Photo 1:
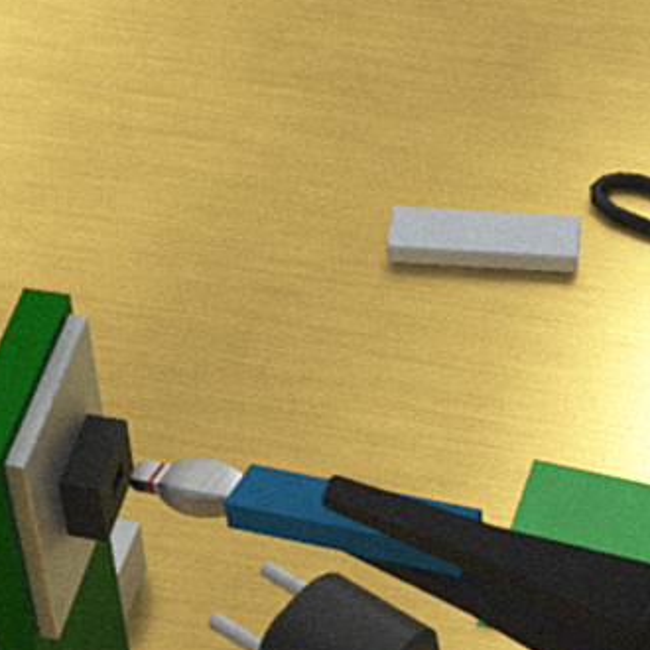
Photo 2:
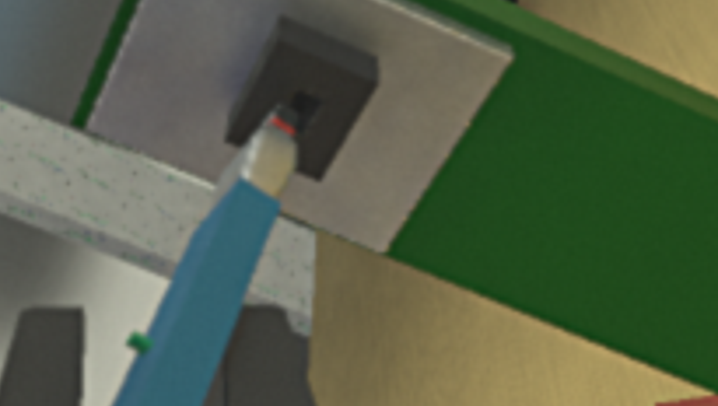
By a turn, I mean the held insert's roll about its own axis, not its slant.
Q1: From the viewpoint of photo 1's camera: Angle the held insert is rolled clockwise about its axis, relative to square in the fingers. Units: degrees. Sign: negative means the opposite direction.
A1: 29
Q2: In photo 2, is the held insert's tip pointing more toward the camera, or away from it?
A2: away
